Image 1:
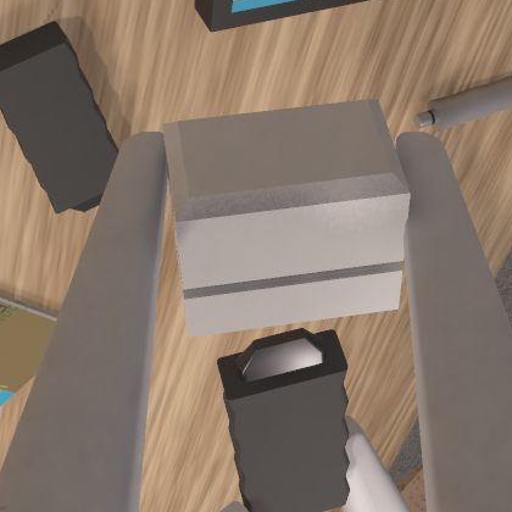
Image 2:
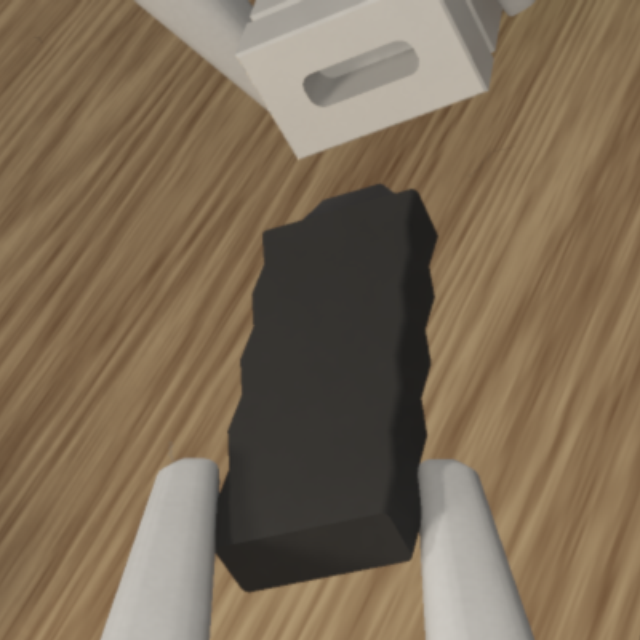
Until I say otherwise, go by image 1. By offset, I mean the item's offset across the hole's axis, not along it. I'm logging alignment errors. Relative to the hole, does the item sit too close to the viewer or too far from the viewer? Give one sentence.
It sits too far from the viewer.
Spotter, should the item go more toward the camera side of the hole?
Yes
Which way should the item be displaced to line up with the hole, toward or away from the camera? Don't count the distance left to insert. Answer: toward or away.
toward
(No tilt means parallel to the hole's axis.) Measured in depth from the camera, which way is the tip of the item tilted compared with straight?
Toward the camera
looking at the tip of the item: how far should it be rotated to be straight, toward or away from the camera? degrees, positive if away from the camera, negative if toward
+4°
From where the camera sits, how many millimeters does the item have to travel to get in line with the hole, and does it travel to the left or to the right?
1 mm, to the right
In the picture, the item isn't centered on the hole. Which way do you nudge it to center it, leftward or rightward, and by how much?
Rightward, 1 mm
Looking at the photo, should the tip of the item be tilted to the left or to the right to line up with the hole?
To the right.
